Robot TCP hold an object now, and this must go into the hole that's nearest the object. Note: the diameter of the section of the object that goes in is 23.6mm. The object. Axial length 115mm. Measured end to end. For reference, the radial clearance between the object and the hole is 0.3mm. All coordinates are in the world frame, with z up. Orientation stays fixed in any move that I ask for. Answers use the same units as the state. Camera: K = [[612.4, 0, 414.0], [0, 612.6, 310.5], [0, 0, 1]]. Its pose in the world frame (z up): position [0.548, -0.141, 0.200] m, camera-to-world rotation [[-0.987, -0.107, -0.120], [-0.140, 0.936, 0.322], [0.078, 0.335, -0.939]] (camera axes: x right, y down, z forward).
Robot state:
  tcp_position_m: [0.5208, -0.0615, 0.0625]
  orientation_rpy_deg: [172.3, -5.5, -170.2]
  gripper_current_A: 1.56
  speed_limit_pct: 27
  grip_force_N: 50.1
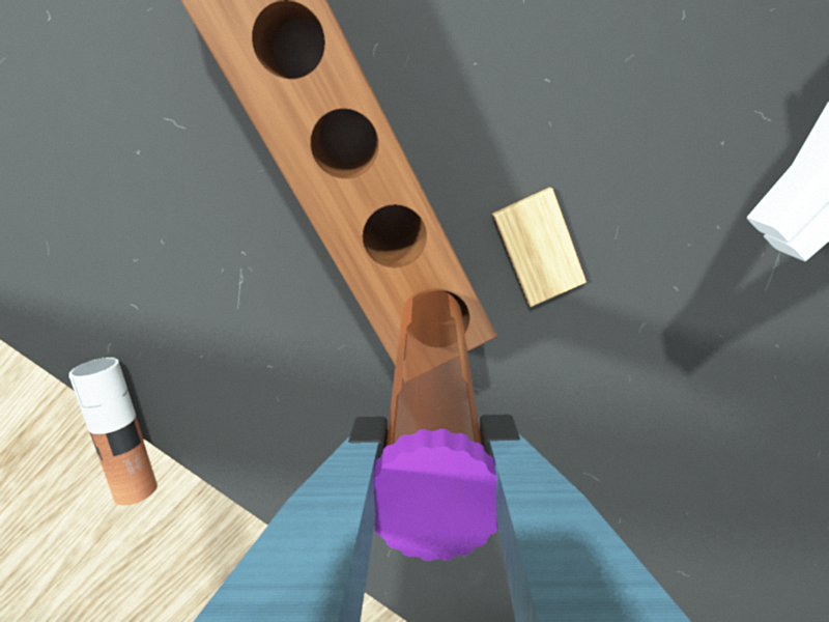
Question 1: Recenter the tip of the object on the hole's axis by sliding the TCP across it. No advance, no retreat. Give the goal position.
[0.5172, -0.0603, 0.0625]
